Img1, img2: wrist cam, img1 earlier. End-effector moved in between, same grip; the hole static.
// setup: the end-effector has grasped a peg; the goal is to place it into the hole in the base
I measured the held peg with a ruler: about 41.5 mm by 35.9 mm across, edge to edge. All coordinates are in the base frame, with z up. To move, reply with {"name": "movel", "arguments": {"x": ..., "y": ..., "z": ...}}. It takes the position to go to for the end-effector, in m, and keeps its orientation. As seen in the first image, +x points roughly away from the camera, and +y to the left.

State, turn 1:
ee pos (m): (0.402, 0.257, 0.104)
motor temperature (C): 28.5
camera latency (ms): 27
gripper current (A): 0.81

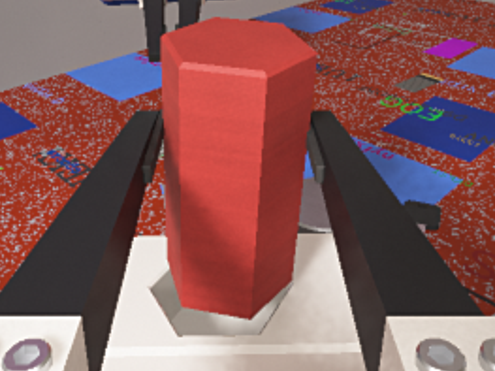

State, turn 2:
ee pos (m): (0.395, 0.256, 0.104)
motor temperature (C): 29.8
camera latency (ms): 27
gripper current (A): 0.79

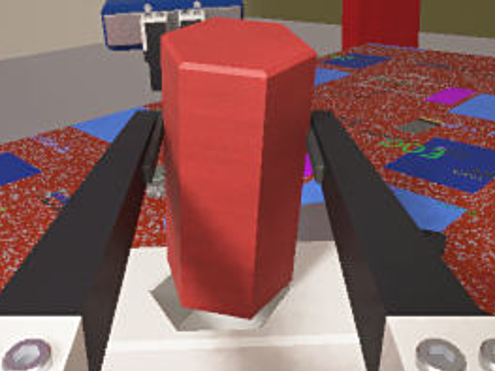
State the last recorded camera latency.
27 ms
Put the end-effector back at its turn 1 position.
{"name": "movel", "arguments": {"x": 0.402, "y": 0.257, "z": 0.104}}
